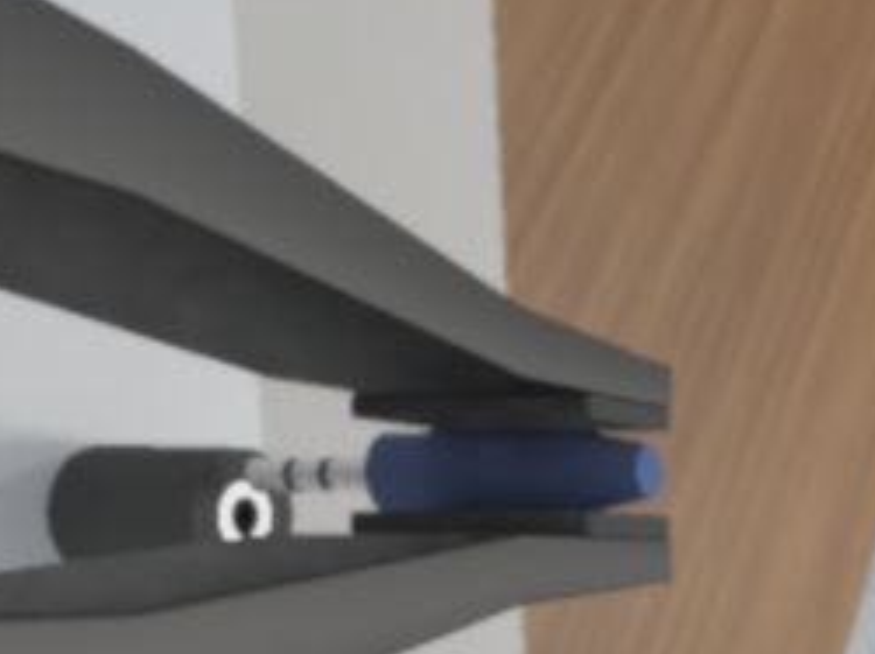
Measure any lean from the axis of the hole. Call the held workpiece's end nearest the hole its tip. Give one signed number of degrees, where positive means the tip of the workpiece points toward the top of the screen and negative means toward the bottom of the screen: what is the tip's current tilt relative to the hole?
-2

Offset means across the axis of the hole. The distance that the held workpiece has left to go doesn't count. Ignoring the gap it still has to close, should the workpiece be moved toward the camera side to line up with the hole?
No

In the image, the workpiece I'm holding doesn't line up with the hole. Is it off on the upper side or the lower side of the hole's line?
upper

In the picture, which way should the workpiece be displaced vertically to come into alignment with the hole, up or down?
Down

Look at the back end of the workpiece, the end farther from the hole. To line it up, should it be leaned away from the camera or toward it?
Toward it

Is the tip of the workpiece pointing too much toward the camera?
Yes
